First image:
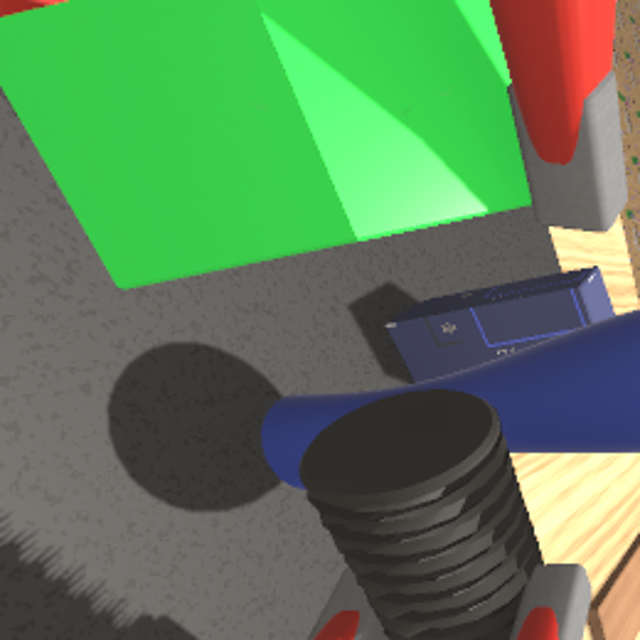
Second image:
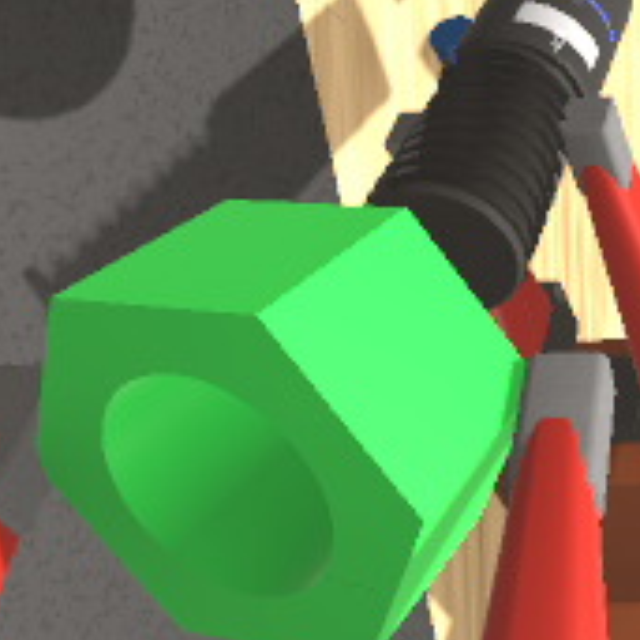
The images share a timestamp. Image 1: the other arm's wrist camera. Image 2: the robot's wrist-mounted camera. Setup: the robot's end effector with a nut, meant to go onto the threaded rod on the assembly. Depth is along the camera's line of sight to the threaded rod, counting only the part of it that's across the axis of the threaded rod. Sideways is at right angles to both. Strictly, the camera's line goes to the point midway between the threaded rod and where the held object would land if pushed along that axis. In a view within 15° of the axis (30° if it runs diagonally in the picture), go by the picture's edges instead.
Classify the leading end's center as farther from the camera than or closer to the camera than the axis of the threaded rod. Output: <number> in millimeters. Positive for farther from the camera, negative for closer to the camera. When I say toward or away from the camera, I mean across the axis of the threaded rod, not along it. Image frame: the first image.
4.2
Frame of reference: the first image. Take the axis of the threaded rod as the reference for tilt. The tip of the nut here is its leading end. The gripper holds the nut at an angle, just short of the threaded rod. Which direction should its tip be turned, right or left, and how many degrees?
Left, 1.7 degrees
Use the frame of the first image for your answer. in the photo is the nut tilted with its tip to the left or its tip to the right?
right
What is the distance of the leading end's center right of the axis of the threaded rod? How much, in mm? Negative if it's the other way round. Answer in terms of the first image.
4.6
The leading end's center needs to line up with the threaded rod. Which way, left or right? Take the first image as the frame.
Left
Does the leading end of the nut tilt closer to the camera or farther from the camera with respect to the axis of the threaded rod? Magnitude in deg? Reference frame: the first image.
Closer, 17.3 deg
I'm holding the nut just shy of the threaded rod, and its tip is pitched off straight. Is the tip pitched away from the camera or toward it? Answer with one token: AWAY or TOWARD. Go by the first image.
TOWARD
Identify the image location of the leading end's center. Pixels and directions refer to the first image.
[369, 238]
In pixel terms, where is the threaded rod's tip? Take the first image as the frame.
[401, 436]
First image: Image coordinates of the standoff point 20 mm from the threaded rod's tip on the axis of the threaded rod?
[340, 292]
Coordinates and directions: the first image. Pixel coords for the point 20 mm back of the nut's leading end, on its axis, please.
[286, 41]
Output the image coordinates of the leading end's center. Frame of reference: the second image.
[359, 361]
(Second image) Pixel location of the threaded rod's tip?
[437, 257]
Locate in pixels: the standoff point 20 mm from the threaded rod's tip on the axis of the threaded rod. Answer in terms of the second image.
[379, 372]
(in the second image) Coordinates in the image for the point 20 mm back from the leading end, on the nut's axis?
[218, 487]
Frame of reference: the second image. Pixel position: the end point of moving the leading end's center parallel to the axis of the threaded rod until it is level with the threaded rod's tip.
[433, 221]
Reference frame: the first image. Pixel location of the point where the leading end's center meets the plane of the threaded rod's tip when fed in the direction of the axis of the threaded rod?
[433, 408]
